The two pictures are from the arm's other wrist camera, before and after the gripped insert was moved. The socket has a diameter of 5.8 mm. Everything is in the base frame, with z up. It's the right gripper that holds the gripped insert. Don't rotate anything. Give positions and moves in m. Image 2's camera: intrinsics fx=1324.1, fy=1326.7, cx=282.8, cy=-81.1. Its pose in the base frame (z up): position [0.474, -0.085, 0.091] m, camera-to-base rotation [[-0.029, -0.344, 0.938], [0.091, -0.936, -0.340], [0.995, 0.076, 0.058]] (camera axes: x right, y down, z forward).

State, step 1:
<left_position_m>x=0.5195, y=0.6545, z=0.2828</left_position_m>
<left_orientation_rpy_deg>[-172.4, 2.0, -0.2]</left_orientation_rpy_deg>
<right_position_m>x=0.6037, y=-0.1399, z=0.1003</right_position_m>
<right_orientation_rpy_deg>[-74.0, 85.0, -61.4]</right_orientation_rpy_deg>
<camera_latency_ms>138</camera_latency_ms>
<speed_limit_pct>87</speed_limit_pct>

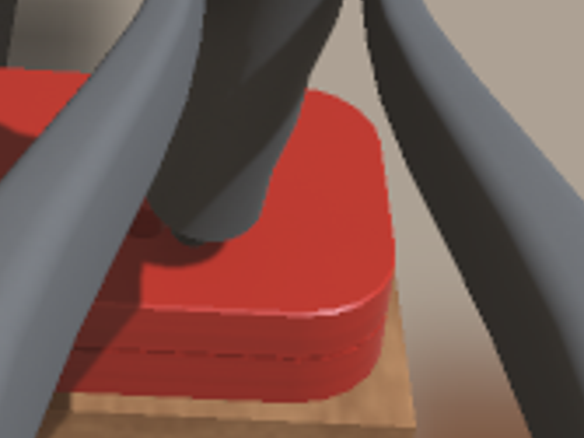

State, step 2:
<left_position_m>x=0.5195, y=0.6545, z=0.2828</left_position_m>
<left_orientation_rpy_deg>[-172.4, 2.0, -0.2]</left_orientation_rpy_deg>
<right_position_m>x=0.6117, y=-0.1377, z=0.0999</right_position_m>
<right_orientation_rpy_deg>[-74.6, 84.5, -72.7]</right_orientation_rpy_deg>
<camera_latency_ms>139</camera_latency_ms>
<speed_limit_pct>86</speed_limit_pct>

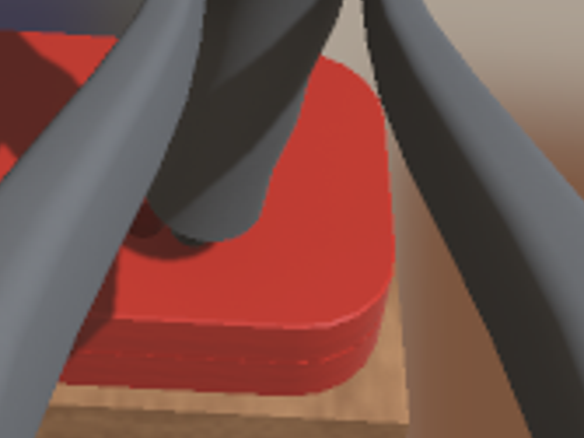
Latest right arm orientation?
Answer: [-74.6, 84.5, -72.7]
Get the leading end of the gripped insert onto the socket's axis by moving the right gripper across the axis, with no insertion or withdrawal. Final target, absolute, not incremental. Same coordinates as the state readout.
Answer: x=0.6133, y=-0.1372, z=0.0937
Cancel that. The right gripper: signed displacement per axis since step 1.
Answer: x=0.0080, y=0.0022, z=-0.0004
